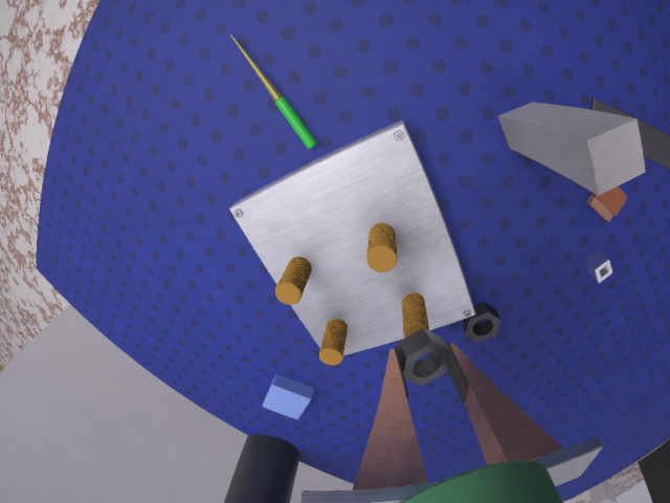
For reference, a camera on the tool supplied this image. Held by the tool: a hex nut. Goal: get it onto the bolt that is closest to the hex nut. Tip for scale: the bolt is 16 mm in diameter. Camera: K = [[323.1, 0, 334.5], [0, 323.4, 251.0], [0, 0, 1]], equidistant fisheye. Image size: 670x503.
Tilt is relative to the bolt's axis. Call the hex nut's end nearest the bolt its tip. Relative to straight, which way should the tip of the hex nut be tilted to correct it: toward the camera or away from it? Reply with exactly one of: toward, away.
toward
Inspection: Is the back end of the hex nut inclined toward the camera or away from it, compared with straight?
The back end is inclined 4.1° toward the camera.
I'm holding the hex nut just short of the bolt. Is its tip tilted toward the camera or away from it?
Away from the camera.
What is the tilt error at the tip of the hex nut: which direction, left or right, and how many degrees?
Left, 17.8°
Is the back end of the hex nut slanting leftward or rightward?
It slants rightward.
